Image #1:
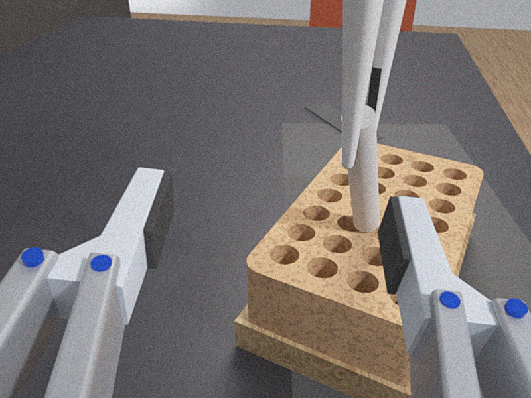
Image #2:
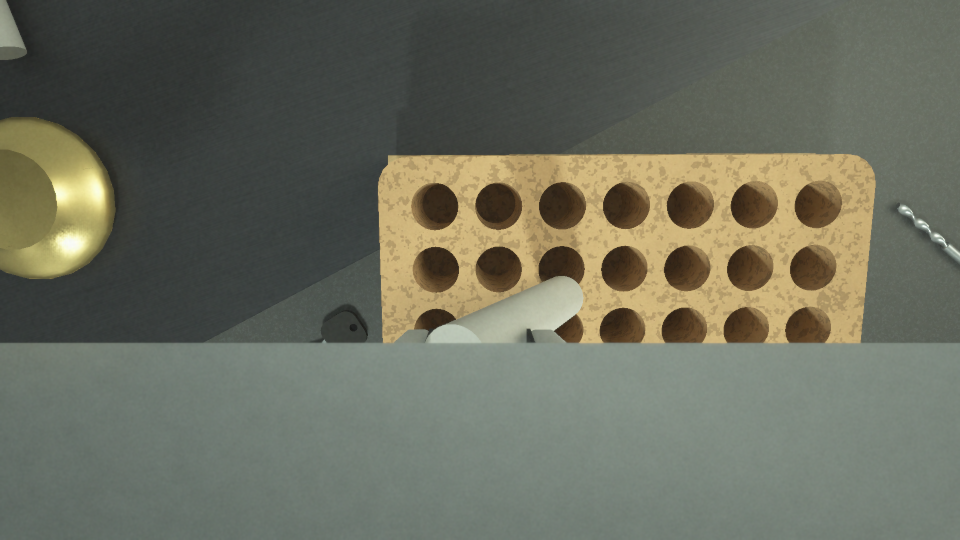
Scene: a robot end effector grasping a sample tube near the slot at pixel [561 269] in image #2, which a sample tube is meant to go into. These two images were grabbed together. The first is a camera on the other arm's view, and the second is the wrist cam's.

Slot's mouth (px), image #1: x=350, y=223
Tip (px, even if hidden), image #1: x=366, y=222
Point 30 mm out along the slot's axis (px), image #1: x=355, y=183
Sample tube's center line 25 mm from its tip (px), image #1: x=364, y=199
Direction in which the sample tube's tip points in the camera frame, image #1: [0.21, 0.58, 0.79]
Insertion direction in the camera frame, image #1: [0.00, 0.83, 0.56]
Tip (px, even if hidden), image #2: x=562, y=296
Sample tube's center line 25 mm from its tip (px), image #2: x=543, y=308
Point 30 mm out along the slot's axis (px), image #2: x=574, y=282
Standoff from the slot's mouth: 4.3 mm
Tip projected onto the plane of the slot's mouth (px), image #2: x=561, y=294
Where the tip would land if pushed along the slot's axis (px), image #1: x=365, y=227
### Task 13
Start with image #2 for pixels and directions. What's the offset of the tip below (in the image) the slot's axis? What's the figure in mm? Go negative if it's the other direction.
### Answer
9.8
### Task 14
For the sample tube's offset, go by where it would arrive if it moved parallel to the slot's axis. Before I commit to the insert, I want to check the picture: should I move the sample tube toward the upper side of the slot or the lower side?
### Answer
Move it toward the upper side in the picture.
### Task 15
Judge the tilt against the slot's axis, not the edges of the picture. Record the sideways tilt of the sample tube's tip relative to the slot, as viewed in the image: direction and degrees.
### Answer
Right, 23°
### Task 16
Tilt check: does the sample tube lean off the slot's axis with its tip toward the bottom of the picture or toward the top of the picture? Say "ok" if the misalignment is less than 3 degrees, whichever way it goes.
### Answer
ok
